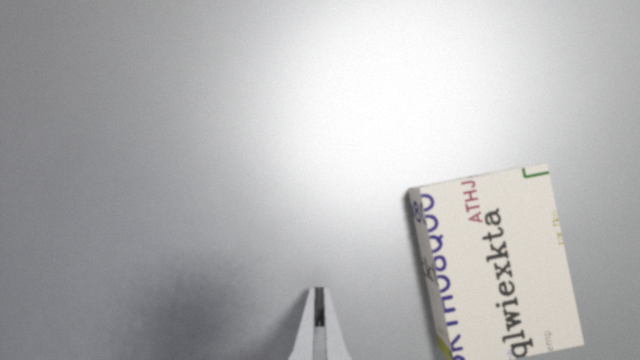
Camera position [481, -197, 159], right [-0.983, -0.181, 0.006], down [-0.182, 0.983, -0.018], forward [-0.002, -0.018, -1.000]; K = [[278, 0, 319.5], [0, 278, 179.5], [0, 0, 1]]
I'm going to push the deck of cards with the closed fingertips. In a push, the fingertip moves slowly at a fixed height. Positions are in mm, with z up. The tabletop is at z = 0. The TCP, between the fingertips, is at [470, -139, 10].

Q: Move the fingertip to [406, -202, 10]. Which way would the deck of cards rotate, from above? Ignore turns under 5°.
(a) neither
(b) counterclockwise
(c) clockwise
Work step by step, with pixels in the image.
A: The push goes from [319, 295] to [457, 200].
In the image, it goes mostly right.
The center of mass is at [490, 261].
The push's line passes above the center of mass.
Pushing right, above the center of mass, turns it clockwise.
Answer: c

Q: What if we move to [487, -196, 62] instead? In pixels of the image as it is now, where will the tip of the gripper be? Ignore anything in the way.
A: [302, 184]
